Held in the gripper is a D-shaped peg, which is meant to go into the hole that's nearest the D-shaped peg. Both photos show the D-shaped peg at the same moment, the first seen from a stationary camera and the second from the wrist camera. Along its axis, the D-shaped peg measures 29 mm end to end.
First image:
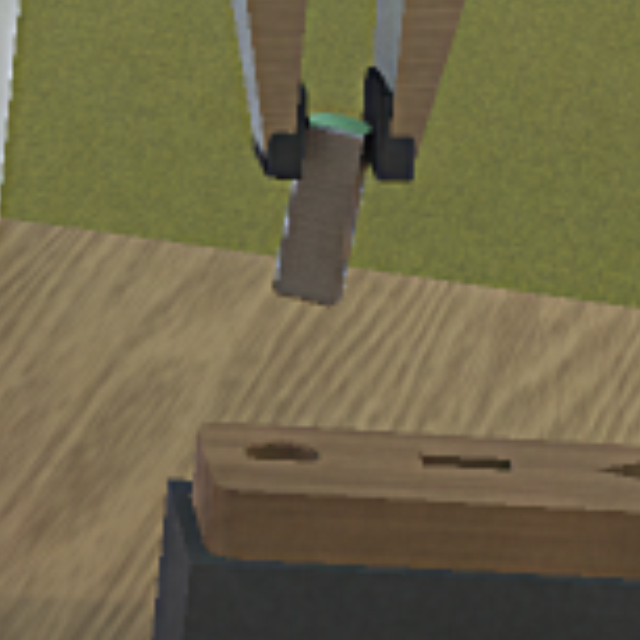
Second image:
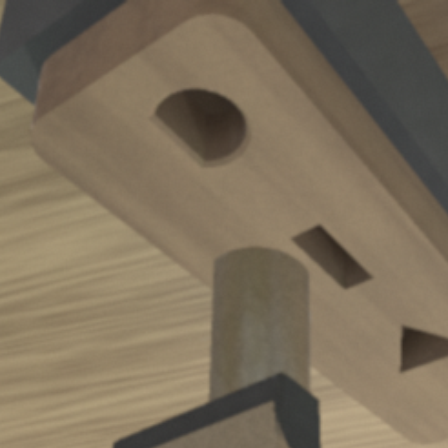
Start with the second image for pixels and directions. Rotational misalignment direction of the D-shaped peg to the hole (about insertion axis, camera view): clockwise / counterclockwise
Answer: clockwise
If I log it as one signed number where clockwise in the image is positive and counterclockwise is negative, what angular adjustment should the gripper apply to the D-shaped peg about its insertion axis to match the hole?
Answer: -18°
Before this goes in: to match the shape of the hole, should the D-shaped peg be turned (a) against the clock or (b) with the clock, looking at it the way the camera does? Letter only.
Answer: a
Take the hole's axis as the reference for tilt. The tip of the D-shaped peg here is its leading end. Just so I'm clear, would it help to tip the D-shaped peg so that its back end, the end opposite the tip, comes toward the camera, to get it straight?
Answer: Yes
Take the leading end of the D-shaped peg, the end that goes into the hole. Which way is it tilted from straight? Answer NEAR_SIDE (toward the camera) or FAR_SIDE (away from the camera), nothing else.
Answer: NEAR_SIDE
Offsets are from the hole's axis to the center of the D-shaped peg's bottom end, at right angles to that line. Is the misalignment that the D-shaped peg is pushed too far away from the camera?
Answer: No
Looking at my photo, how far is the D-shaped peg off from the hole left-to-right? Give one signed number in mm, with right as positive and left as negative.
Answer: +7.3 mm
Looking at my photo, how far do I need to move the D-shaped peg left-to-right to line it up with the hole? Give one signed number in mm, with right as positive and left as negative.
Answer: -7.3 mm
